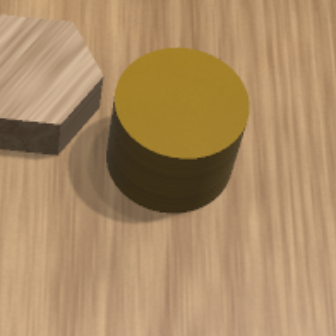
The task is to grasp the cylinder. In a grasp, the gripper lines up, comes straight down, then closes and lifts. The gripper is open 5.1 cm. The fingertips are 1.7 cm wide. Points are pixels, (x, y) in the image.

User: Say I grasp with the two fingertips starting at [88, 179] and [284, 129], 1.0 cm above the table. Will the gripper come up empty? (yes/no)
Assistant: no
